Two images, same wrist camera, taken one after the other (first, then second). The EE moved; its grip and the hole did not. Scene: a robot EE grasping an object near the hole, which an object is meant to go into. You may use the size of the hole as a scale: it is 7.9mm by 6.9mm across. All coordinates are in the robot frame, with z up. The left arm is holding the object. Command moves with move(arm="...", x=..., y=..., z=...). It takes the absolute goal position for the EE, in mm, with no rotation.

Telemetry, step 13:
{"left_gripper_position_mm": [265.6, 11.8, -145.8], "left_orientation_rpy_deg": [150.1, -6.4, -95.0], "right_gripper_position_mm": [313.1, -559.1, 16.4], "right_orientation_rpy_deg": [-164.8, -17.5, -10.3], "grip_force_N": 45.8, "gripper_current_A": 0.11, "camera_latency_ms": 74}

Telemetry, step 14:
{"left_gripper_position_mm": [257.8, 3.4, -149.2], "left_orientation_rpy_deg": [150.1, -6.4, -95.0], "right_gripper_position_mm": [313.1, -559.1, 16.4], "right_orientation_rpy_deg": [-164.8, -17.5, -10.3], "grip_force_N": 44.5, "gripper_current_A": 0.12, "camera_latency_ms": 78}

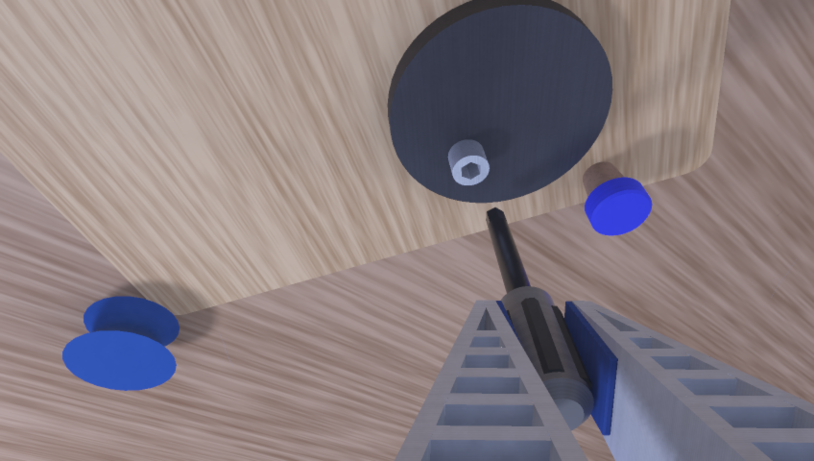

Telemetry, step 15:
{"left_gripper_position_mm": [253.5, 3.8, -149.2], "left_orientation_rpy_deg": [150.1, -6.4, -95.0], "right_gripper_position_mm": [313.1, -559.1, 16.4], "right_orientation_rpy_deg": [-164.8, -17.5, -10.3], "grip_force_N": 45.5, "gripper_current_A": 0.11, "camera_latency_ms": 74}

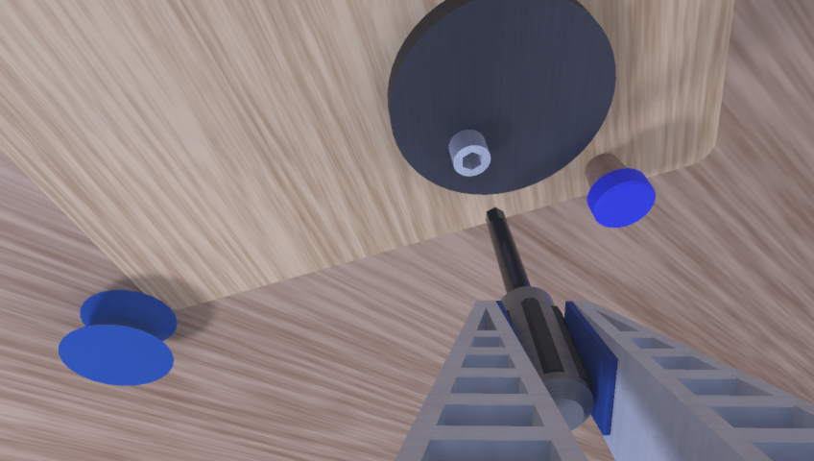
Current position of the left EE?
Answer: [253.5, 3.8, -149.2]
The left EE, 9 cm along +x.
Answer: move(arm="left", x=343.5, y=3.8, z=-149.2)
